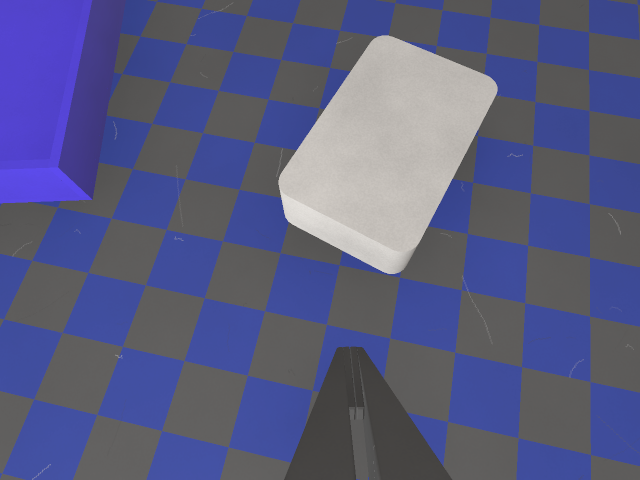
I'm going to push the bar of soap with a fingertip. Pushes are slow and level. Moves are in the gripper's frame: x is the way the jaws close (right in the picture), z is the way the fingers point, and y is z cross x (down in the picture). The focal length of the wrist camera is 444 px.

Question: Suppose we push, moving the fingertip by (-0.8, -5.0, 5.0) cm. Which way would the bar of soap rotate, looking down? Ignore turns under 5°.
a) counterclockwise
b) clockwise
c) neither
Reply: b
